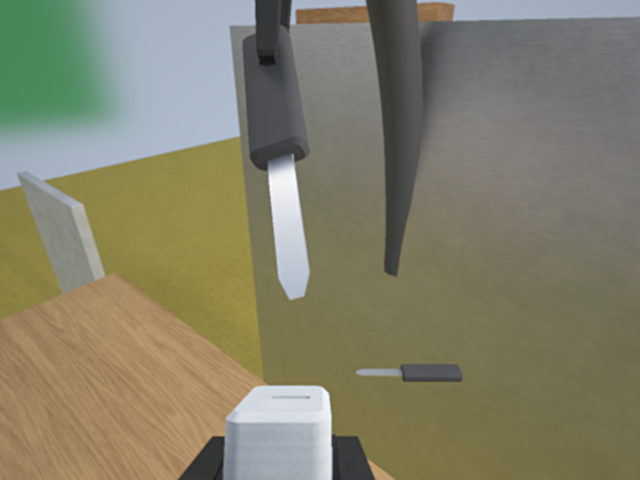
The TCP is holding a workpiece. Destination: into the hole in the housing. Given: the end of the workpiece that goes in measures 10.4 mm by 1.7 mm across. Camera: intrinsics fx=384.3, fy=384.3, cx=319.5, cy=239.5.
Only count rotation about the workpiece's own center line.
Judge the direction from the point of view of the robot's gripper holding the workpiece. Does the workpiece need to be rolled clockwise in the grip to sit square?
no
